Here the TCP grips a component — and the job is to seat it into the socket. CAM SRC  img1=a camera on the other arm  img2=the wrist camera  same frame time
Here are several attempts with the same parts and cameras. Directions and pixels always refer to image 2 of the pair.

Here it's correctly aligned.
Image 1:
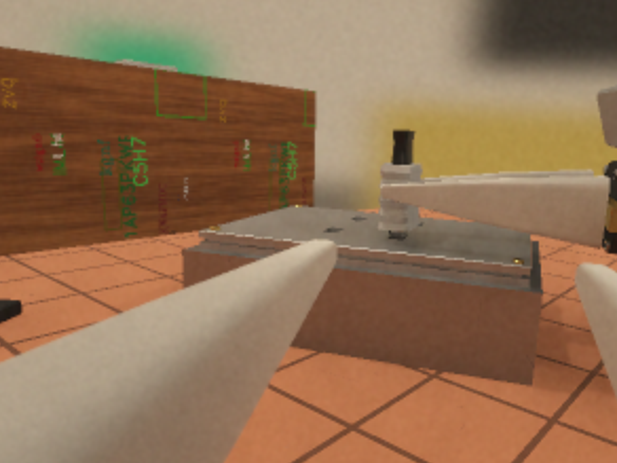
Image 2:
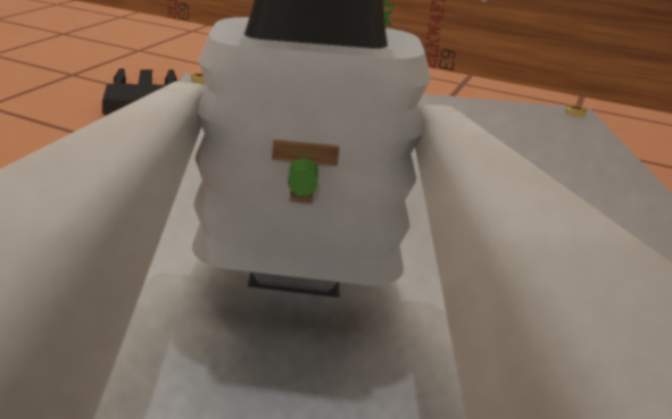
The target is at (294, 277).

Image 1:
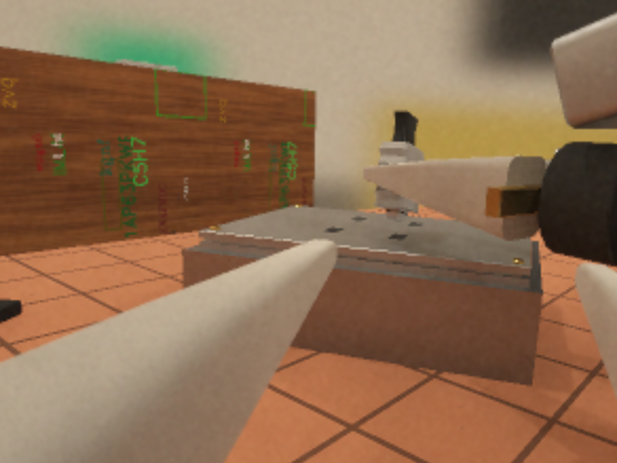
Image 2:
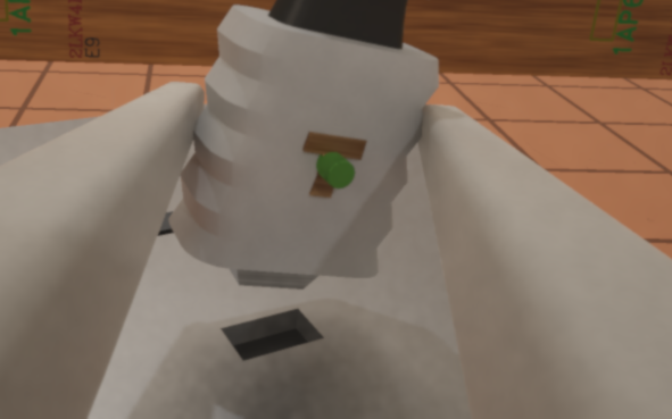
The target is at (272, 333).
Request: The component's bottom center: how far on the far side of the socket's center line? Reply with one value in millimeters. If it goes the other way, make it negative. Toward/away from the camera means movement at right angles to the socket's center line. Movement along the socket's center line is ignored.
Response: 1
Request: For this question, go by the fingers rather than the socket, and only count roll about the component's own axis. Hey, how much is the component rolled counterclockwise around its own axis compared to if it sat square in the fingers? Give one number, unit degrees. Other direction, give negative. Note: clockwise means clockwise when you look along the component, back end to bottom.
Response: 26
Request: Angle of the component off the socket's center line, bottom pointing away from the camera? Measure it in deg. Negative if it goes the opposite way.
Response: -7
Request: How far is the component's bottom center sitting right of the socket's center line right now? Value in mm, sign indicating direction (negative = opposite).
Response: -2
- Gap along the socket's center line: 9 mm

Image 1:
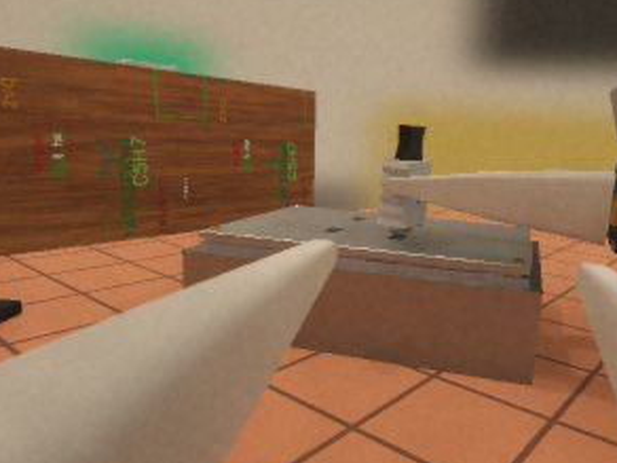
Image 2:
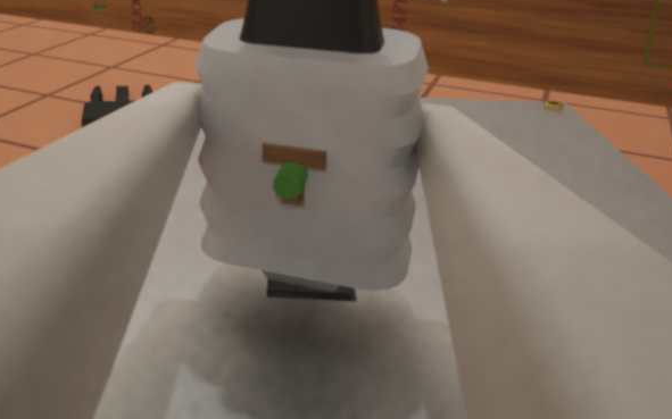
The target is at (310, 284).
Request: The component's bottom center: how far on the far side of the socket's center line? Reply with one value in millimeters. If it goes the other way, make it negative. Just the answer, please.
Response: -1
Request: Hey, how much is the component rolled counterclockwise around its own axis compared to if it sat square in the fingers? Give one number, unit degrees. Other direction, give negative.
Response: -11
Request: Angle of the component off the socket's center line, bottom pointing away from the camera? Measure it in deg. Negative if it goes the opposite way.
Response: 4
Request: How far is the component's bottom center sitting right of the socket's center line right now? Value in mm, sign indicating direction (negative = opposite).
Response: -1
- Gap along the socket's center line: 3 mm

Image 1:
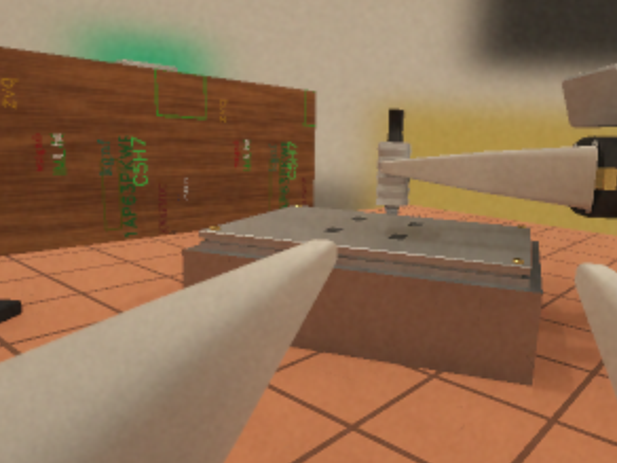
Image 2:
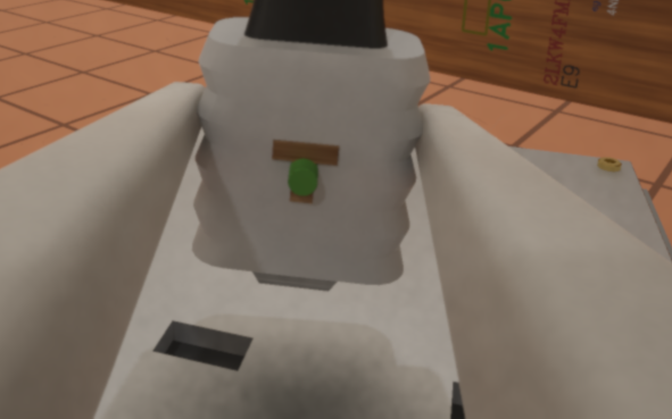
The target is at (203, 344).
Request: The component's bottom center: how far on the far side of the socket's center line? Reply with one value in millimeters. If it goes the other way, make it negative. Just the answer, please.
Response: 3
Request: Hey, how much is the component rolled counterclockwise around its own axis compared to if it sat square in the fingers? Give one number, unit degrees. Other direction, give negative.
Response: 0
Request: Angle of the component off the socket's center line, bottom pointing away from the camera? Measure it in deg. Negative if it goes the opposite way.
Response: 0
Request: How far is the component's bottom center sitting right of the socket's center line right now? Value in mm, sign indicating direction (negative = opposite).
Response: 14
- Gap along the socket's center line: 10 mm
